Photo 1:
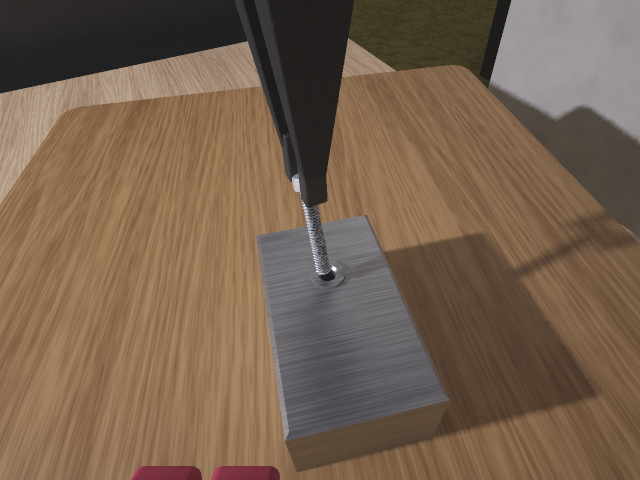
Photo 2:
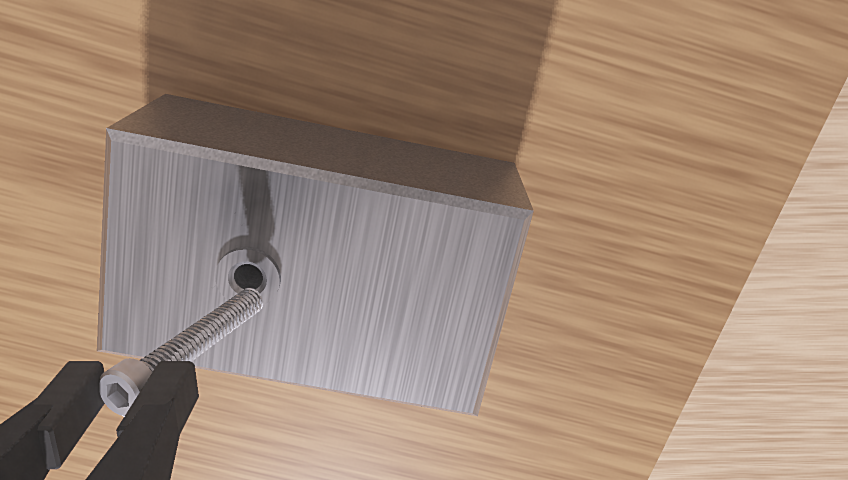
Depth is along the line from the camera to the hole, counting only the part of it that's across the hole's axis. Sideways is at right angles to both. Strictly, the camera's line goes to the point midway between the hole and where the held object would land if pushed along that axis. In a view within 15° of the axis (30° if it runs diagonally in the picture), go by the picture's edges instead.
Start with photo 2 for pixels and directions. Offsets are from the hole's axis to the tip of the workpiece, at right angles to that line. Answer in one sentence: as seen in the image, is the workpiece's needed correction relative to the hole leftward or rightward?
Its needed correction is leftward.

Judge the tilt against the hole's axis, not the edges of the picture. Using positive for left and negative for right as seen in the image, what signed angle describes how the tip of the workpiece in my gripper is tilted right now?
-19°

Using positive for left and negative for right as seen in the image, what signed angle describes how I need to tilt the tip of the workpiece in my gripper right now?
19°

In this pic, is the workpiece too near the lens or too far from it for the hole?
Too far
